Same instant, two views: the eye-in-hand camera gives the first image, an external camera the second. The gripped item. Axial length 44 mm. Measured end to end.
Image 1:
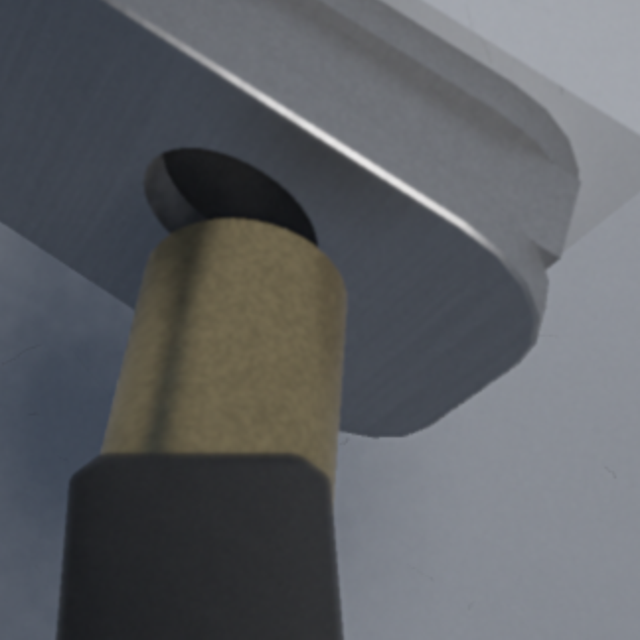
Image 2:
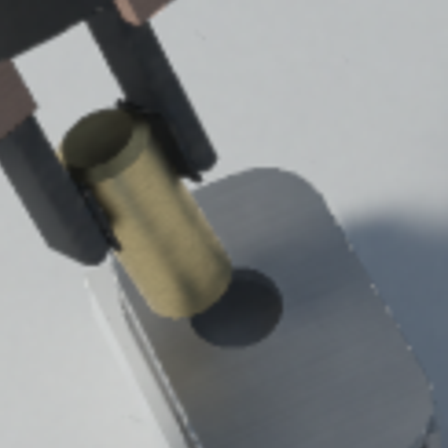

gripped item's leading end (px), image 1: (247, 273)
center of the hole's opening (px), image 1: (228, 216)
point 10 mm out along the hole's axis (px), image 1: (184, 299)
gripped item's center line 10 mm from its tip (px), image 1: (232, 370)
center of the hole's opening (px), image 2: (235, 307)
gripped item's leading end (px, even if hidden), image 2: (192, 285)
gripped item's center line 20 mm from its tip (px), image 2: (151, 222)
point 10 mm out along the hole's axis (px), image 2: (230, 279)
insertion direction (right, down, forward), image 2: [0.00, 0.57, 0.82]
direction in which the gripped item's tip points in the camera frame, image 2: [0.28, 0.62, 0.73]
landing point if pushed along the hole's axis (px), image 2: (196, 308)
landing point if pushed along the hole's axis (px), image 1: (282, 202)

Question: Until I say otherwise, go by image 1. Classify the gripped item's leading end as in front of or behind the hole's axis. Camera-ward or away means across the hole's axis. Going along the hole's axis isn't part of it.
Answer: in front

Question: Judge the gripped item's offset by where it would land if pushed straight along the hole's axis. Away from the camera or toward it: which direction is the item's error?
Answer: Toward the camera.

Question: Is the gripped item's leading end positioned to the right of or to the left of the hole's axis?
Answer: right

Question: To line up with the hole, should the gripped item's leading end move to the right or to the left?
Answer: left

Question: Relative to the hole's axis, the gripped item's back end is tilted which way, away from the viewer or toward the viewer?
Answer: toward

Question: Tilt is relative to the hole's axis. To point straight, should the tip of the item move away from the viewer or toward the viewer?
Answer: toward

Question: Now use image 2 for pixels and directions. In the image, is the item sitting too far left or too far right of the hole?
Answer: Left
